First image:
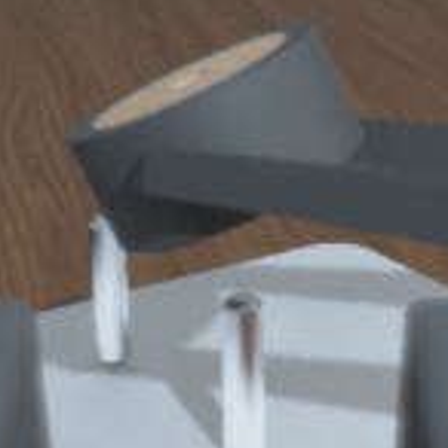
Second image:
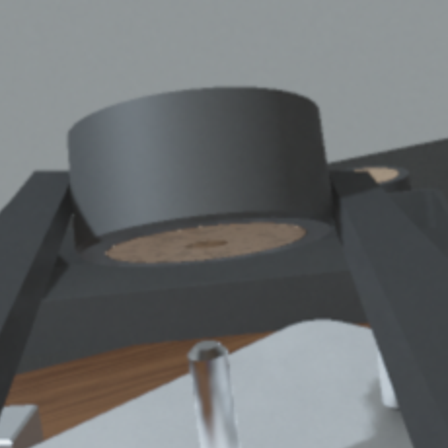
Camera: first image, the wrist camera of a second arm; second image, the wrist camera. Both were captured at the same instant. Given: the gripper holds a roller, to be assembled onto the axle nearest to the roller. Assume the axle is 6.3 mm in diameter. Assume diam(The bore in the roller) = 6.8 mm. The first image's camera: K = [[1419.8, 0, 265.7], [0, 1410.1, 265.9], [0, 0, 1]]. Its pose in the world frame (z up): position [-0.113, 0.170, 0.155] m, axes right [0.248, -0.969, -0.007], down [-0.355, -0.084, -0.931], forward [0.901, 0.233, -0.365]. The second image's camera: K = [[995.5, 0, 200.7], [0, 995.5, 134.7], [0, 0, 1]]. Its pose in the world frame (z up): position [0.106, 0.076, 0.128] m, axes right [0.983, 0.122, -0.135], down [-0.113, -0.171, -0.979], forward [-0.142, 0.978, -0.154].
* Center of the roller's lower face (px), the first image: (242, 192)
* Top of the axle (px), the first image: (242, 296)
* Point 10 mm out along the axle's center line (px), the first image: (241, 235)
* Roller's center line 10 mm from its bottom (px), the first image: (214, 133)
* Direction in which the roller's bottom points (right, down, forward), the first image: [0.41, 0.87, 0.27]
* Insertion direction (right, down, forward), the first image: [0.01, 0.93, 0.36]
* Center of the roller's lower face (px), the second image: (206, 244)
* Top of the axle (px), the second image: (206, 345)
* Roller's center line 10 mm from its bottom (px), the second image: (199, 182)
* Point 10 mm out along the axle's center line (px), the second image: (197, 284)
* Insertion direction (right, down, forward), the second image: [0.13, 0.98, 0.15]
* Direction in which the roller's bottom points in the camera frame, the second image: [0.11, 0.96, -0.27]
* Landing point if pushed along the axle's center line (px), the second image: (220, 343)
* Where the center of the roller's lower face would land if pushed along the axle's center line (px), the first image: (243, 290)

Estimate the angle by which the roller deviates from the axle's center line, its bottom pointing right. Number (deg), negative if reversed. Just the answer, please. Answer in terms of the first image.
24

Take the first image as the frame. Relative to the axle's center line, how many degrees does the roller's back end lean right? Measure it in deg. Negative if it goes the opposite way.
-24

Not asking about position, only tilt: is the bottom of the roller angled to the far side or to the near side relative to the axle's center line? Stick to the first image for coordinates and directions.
Near side

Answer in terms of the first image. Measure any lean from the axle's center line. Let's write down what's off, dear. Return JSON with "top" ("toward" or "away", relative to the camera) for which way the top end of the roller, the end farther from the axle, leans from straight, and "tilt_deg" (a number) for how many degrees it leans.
{"top": "away", "tilt_deg": 5}

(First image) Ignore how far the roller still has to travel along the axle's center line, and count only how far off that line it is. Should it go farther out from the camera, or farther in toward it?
Farther in toward the camera, 2.2 mm.

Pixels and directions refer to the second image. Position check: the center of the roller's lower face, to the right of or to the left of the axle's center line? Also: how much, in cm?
0.22 cm right

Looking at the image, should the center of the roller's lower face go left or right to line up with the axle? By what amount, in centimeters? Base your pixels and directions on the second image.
0.22 cm left
